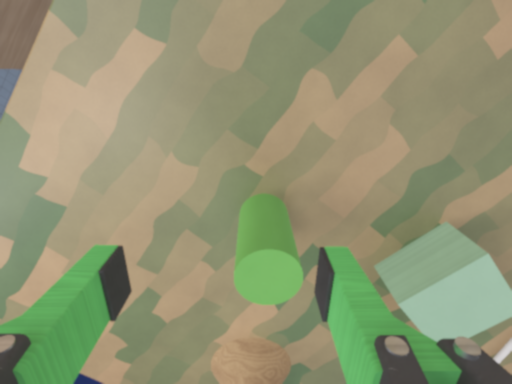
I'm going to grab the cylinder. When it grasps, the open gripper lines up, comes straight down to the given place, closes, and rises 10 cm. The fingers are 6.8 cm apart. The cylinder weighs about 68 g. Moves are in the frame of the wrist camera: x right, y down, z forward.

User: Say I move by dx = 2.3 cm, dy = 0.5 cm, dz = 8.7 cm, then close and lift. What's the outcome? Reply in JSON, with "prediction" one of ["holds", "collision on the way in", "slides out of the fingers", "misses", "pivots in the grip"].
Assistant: {"prediction": "holds"}

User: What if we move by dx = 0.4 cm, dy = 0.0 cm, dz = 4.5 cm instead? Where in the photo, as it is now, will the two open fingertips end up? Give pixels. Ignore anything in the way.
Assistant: (174, 245) and (305, 246)

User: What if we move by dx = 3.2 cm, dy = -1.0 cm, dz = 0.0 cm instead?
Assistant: (217, 240) and (405, 242)

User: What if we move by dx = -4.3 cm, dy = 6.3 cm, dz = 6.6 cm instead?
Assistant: (107, 344) and (221, 344)

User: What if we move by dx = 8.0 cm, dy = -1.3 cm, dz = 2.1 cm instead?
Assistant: (334, 225) and (488, 226)

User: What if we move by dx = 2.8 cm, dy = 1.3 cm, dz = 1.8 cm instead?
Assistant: (212, 288) and (372, 289)

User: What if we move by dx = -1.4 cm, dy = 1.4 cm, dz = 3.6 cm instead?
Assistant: (132, 278) and (272, 279)

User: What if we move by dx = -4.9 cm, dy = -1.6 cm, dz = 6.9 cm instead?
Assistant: (99, 211) and (211, 212)

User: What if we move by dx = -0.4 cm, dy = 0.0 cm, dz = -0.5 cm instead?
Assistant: (109, 272) and (307, 274)
